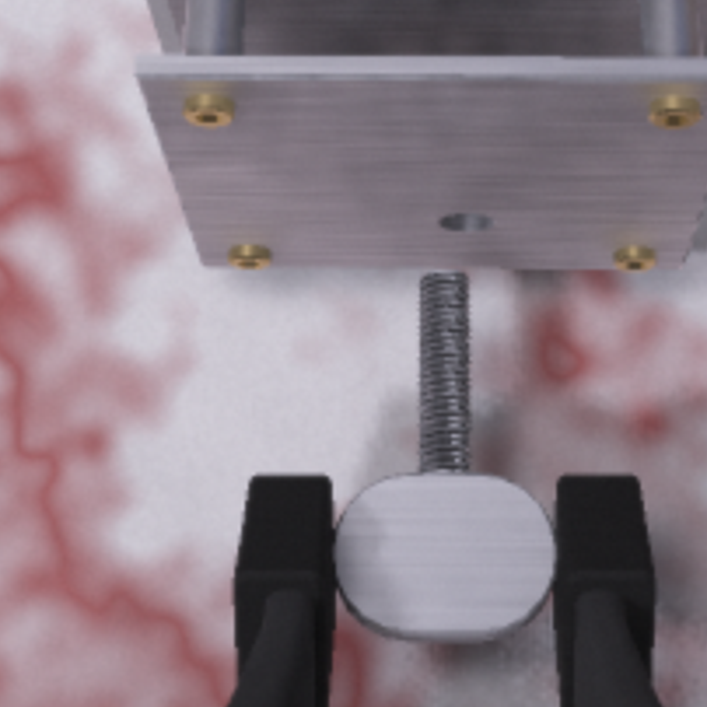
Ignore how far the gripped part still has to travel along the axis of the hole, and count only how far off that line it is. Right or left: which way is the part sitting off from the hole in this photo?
left

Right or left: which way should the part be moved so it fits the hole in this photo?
right

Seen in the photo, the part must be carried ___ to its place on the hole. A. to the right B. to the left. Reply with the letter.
A

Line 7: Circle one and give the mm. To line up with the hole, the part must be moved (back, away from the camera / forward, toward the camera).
Forward, toward the camera, 1.6 mm

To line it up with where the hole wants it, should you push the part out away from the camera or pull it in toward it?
Pull in

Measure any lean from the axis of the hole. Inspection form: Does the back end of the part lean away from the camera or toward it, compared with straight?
The back end leans 4° toward the camera.

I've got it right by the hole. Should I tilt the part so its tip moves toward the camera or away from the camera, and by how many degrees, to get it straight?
Tip toward the camera, 4°

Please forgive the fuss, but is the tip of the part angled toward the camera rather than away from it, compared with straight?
No
